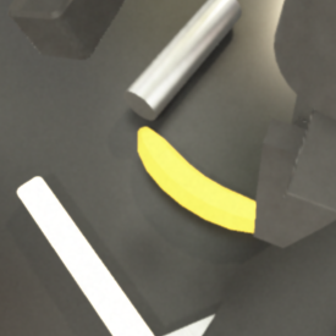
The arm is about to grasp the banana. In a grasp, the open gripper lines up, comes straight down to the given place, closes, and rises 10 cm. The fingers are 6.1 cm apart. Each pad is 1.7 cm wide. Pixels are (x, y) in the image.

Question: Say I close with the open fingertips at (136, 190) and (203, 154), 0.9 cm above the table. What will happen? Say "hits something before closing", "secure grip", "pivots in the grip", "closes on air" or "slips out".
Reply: secure grip
